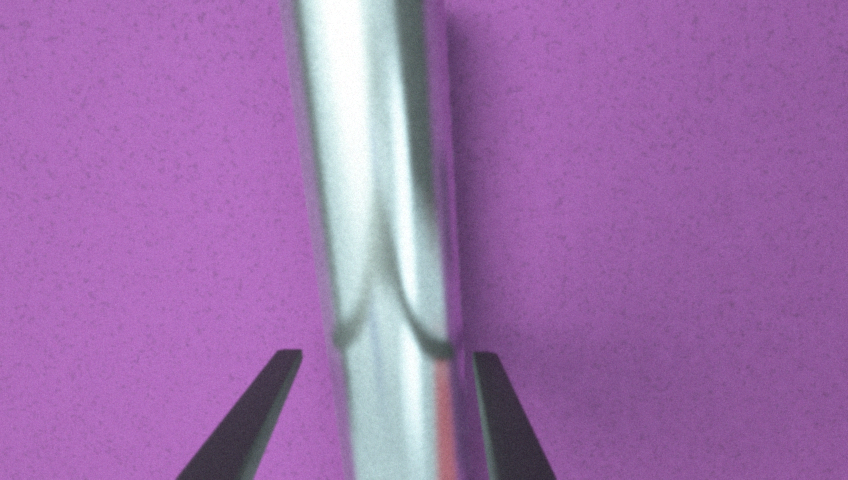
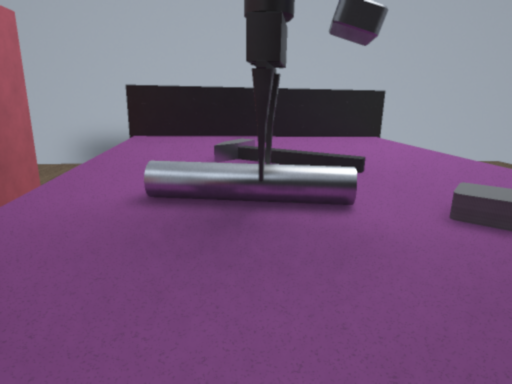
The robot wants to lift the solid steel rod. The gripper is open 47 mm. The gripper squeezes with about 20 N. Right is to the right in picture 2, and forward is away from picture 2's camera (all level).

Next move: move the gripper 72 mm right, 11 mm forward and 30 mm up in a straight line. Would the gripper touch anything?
No
